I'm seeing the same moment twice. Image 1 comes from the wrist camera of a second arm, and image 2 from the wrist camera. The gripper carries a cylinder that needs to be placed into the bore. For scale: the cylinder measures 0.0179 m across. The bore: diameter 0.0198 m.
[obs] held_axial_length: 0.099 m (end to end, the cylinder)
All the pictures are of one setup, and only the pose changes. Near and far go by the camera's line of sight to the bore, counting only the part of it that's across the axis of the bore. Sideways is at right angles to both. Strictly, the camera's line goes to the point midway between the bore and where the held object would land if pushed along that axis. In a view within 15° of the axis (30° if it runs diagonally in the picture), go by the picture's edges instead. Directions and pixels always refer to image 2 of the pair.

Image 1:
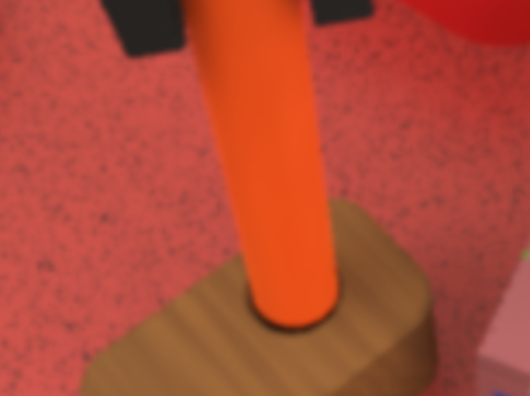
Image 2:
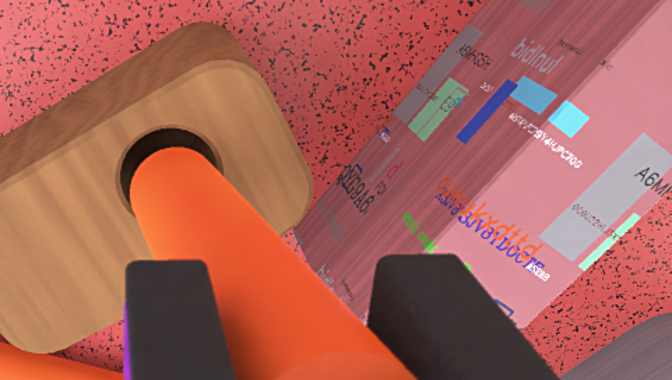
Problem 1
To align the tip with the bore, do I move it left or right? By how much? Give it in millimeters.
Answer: left, 0.4 mm
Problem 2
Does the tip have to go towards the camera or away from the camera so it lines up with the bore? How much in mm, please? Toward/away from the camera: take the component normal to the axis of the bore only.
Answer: towards, 2.1 mm
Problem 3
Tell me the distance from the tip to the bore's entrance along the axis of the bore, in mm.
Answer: 3.0 mm

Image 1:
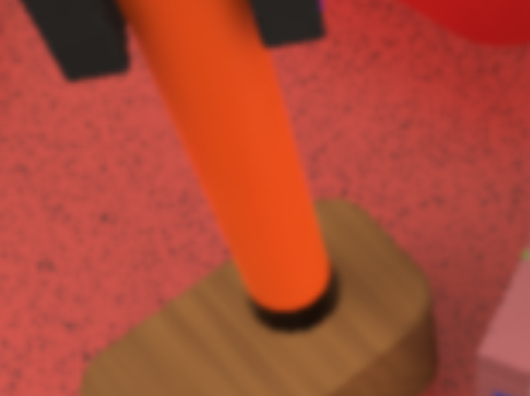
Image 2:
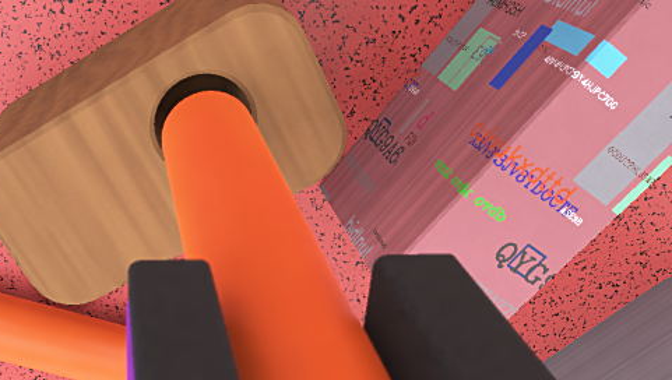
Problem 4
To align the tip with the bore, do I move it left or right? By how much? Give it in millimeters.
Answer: 0.0 mm
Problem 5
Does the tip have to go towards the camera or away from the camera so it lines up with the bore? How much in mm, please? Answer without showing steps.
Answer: 0.0 mm
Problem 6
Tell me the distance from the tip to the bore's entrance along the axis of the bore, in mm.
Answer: 8.3 mm

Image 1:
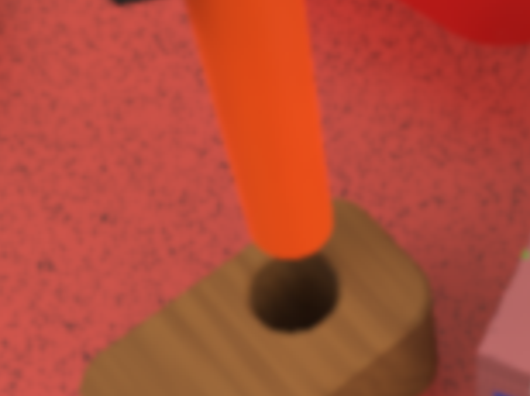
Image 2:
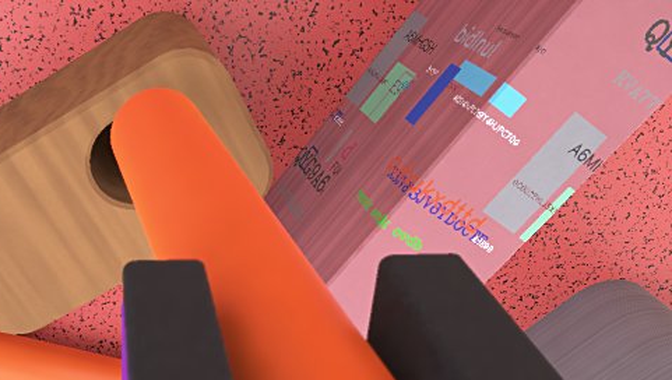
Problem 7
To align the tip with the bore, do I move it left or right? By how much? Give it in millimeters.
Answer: left, 5.4 mm
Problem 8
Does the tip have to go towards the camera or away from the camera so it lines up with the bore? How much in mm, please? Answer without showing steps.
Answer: away, 8.5 mm
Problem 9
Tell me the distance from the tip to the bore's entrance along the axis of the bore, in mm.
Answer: 11.9 mm
